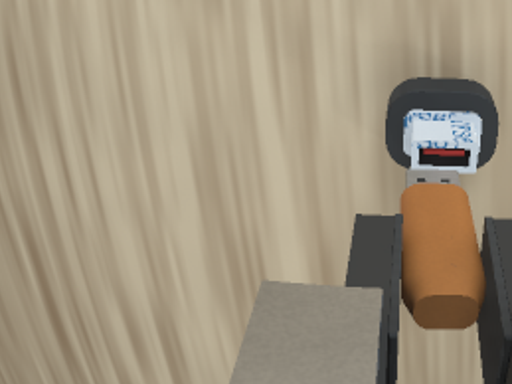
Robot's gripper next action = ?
Shift the held part 3 mm right and 2 mm closer to the camera. Then slide it straight in.
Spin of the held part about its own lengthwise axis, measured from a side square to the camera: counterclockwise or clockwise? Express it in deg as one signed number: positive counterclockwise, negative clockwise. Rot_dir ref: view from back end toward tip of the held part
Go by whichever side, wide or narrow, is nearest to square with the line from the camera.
-9
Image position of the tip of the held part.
(431, 177)
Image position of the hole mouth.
(444, 157)
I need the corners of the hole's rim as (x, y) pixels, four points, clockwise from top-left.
(419, 147), (470, 149), (469, 166), (418, 165)
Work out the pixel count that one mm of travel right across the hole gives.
4.2
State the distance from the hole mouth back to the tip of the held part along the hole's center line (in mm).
7
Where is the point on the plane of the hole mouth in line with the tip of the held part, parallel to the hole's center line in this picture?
(430, 164)
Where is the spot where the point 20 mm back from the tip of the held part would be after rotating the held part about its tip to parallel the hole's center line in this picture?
(433, 222)
